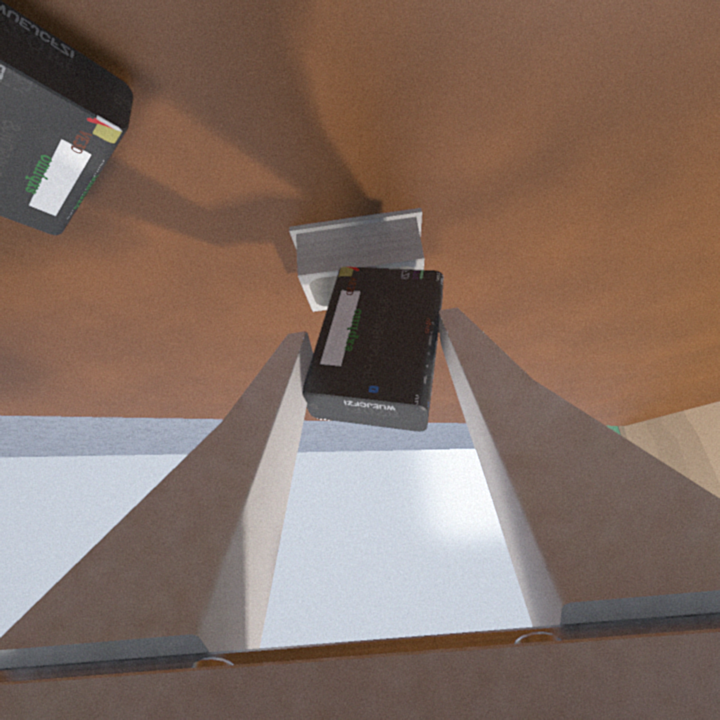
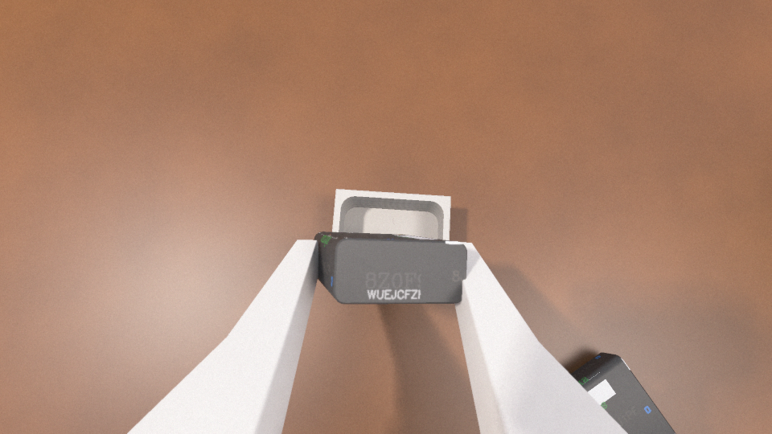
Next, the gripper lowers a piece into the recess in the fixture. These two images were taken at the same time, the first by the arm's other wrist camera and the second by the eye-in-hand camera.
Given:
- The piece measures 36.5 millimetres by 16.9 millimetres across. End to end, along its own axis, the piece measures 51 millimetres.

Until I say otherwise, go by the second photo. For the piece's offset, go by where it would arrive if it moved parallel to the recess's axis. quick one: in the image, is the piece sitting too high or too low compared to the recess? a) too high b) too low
b
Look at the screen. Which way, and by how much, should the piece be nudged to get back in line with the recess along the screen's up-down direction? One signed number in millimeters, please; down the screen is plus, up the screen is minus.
-13.5 mm
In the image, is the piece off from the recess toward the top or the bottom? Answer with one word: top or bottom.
bottom
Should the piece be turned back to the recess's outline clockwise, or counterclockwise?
clockwise
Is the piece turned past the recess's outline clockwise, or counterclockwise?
counterclockwise
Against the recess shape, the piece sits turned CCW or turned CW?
CCW
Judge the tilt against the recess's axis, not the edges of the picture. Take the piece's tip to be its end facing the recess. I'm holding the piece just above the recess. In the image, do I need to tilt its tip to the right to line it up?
Yes
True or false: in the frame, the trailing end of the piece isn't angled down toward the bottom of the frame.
False
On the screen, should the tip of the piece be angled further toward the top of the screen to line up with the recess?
No
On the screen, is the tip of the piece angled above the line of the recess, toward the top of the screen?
Yes
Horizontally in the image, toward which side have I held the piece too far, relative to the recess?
The left.
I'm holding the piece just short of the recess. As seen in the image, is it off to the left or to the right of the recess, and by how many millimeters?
To the left, 11.0 mm
